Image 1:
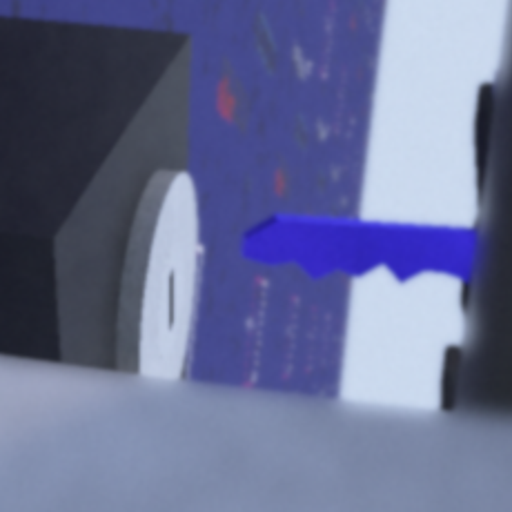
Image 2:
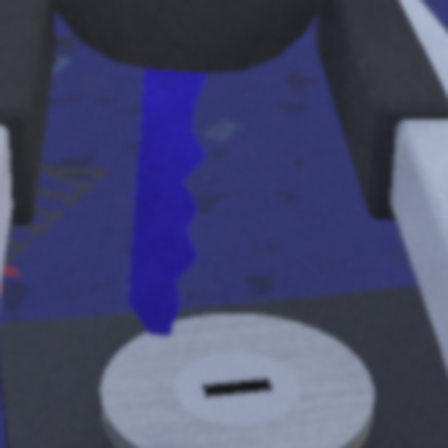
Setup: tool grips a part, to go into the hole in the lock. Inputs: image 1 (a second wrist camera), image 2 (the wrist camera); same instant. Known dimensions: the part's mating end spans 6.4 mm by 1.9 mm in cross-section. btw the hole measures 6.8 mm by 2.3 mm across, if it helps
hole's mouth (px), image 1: (170, 300)
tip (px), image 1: (243, 245)
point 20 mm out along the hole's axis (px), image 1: (360, 322)
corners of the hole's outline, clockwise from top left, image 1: (173, 266), (173, 322), (168, 333), (168, 277)
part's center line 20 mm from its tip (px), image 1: (427, 255)
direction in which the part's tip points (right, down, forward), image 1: [-0.90, -0.06, -0.43]
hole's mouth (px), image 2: (237, 388)
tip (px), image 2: (159, 333)
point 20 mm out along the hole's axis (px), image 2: (242, 212)
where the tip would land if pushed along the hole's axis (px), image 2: (160, 396)
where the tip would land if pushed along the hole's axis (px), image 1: (170, 236)
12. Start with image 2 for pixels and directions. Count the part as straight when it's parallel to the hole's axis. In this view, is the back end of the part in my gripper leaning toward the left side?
No
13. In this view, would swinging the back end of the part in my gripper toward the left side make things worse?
No
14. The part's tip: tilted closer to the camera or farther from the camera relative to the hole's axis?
closer
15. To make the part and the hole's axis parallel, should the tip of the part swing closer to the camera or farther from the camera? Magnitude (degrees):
farther, 21°
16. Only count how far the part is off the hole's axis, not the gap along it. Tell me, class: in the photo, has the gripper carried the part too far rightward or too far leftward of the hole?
It has carried it too far leftward.
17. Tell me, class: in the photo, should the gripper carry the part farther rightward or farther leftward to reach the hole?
It should carry it farther rightward.
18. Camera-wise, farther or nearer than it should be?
Nearer
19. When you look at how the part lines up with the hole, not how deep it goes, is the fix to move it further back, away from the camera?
Yes
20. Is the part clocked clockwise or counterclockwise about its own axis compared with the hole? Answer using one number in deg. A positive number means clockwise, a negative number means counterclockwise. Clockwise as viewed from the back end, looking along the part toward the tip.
8
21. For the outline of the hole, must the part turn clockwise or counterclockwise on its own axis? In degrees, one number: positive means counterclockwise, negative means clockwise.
8
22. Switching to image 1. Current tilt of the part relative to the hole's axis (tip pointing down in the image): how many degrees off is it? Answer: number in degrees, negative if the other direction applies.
4
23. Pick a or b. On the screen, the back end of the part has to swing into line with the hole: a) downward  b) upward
a
